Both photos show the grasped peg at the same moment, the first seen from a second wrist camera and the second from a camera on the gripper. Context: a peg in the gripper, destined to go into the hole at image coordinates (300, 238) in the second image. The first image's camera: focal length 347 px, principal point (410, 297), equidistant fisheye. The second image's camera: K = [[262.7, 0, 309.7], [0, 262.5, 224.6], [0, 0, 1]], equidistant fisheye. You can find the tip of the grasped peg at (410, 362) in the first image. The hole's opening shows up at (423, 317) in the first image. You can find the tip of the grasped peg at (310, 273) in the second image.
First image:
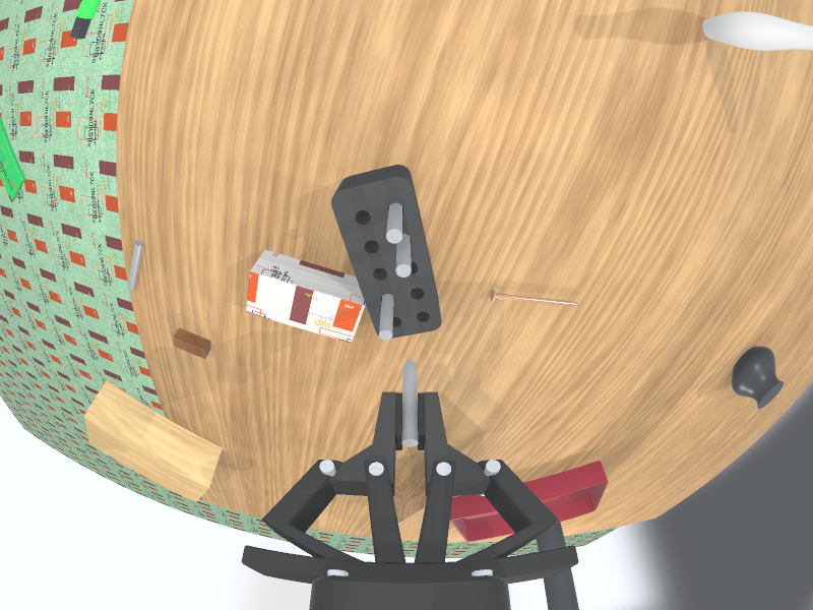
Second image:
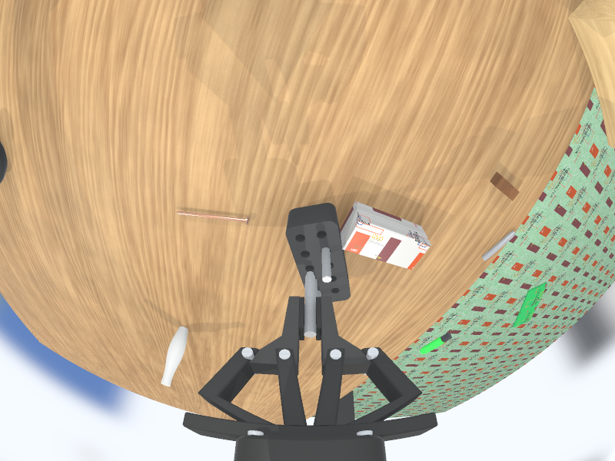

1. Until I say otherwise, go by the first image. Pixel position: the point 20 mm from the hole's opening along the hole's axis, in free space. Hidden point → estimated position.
(425, 344)
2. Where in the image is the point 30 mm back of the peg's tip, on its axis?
(410, 421)
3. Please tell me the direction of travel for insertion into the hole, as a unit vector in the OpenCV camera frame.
[-0.02, -0.57, 0.82]
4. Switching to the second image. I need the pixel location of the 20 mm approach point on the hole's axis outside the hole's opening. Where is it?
(298, 259)
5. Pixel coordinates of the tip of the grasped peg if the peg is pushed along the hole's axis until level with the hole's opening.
(311, 238)
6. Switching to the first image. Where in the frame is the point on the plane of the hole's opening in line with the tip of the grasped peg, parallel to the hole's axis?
(408, 317)
